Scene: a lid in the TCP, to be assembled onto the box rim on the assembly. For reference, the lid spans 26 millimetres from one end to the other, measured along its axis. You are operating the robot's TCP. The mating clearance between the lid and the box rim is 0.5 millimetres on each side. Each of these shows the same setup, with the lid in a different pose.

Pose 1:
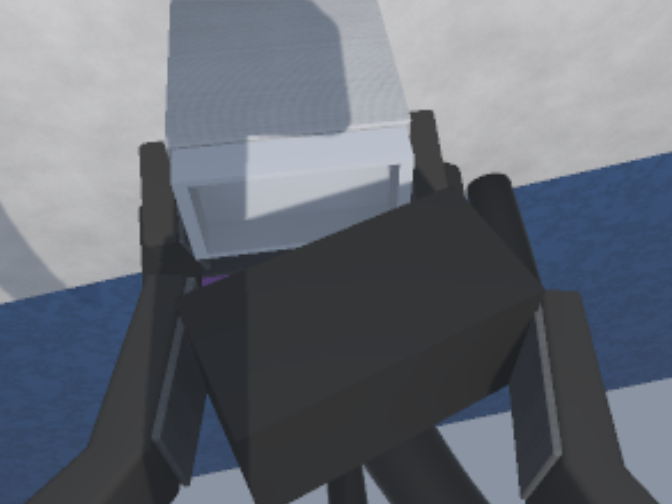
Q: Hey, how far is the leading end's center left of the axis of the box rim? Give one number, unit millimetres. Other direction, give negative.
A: -3.2

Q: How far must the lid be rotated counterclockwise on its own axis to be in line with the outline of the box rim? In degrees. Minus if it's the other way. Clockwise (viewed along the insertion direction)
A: 1

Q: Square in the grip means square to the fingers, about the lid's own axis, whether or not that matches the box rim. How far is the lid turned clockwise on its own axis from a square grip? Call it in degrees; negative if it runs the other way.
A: -1
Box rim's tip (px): [299, 211]
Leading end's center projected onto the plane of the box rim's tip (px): [315, 207]
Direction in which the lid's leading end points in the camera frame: [-0.49, -0.66, 0.58]
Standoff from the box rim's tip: 19.5 mm

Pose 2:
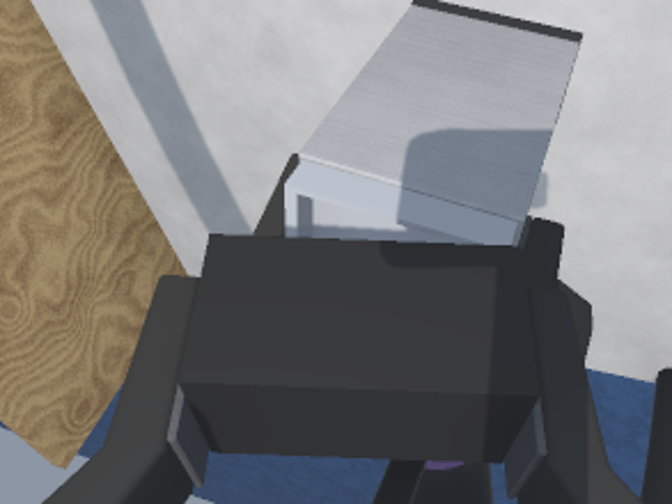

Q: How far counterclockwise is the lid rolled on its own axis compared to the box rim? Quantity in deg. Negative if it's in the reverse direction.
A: 0

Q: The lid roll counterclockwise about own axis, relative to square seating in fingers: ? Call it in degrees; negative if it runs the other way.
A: 0
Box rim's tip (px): [387, 260]
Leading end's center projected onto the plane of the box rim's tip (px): [388, 238]
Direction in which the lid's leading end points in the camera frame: [0.03, -0.80, 0.60]
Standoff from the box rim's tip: 13.6 mm

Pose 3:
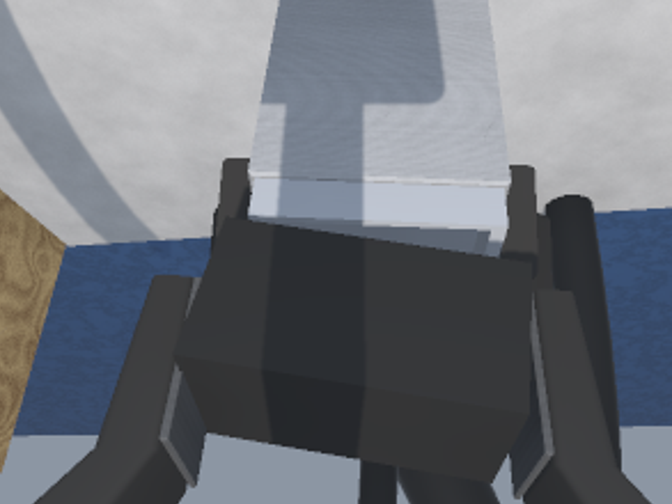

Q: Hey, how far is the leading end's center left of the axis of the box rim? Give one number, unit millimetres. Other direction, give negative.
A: 0.3

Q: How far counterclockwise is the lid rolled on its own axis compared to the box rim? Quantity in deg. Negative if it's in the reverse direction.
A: 0

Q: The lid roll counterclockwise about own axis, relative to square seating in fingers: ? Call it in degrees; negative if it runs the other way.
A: 0
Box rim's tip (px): [376, 259]
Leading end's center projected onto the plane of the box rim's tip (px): [374, 259]
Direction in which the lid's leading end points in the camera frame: [0.16, -0.77, 0.62]
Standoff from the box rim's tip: 6.2 mm

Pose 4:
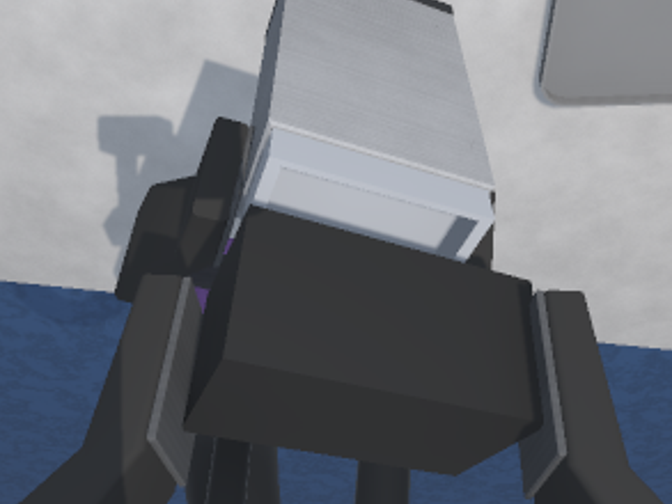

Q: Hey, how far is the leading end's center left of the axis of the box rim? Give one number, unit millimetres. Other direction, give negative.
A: 0.2

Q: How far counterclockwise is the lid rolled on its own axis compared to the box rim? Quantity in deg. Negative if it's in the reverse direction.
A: -2

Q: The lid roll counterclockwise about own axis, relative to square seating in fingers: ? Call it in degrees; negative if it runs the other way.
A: -22
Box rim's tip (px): [364, 233]
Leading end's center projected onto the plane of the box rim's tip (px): [363, 233]
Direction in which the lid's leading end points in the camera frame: [0.03, -0.80, 0.60]
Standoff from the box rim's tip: 13.8 mm

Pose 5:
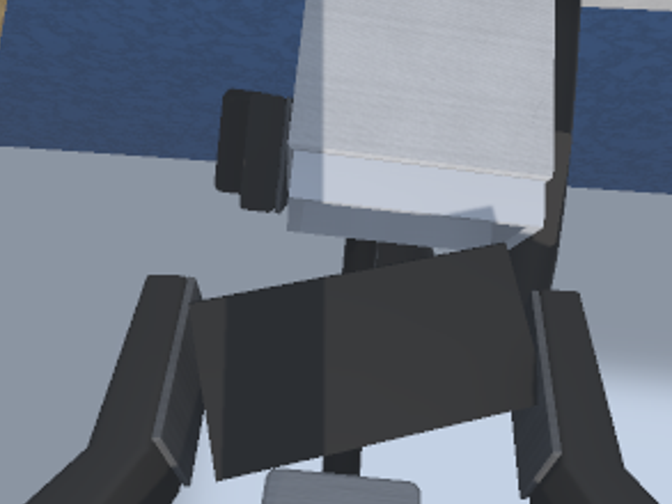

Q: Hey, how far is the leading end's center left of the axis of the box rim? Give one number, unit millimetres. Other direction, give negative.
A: 10.4

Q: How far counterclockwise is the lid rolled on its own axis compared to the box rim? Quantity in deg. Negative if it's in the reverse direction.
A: 0

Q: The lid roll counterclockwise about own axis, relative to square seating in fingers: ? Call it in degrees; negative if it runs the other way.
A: -6
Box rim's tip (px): [406, 229]
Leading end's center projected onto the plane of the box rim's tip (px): [351, 217]
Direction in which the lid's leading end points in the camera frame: [-0.21, -0.95, 0.23]
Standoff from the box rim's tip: 12.8 mm

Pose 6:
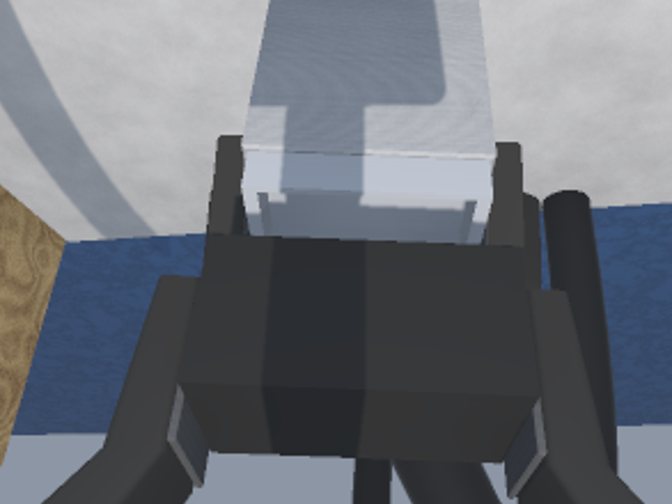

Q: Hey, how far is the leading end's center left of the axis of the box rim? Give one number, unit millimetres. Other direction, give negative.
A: 0.0

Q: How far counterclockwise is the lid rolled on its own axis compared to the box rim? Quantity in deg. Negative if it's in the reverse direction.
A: 0

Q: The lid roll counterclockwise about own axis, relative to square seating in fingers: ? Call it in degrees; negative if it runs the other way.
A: 0
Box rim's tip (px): [365, 231]
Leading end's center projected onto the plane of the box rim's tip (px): [365, 231]
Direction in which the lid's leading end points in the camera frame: [0.03, -0.80, 0.60]
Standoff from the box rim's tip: 12.5 mm

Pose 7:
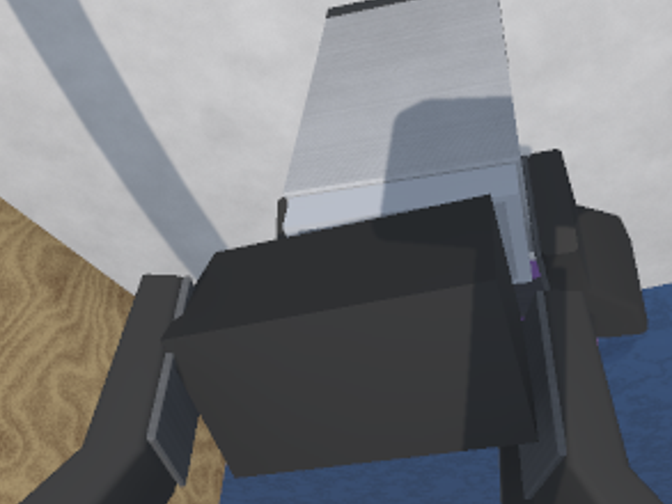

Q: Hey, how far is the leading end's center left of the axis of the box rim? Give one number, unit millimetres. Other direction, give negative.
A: 7.0

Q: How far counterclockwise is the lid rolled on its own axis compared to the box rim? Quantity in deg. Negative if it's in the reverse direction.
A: 4

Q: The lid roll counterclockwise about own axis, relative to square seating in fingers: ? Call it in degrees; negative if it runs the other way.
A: 19
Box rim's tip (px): [410, 255]
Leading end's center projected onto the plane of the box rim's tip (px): [375, 248]
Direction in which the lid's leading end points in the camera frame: [0.12, -0.48, 0.87]
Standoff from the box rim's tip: 11.4 mm

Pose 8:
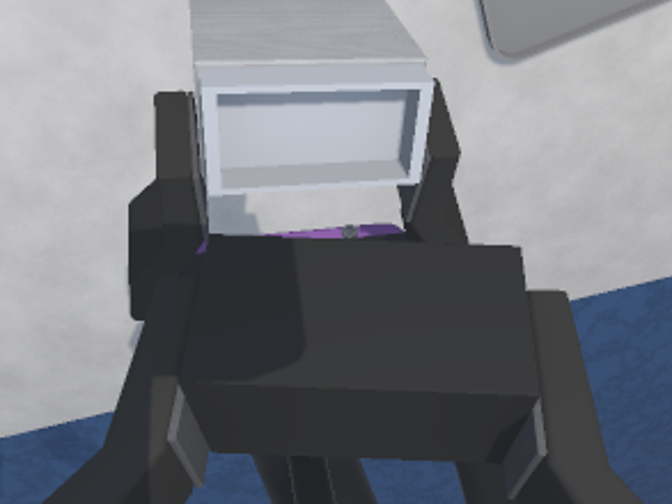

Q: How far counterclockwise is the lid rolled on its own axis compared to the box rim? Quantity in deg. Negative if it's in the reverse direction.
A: 5

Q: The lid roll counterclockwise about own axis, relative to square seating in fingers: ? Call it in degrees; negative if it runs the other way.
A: 0
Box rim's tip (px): [320, 139]
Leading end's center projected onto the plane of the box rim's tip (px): [334, 197]
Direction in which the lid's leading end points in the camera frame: [0.03, -0.80, 0.60]
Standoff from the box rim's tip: 28.9 mm
